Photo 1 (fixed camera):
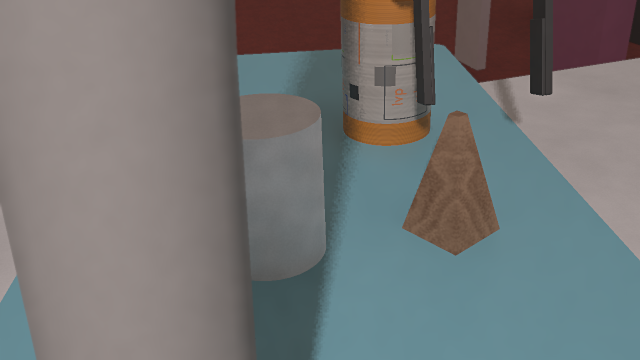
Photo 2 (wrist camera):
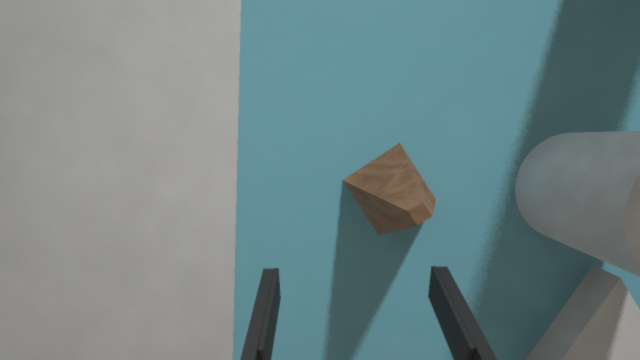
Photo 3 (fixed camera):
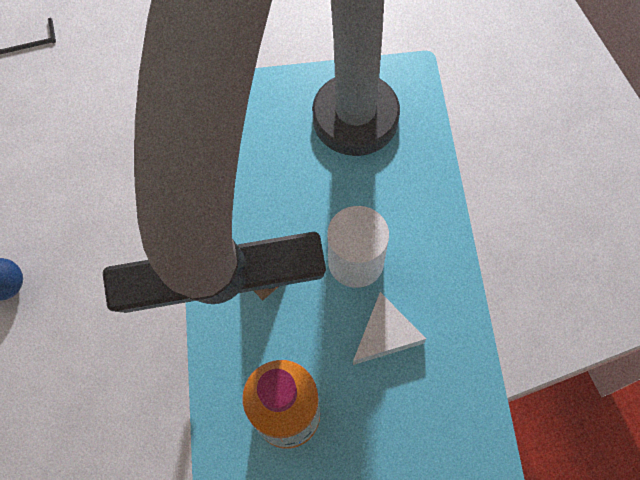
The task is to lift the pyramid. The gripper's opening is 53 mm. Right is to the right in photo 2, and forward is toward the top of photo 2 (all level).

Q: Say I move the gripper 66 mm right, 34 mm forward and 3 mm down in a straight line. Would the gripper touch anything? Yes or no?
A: Yes
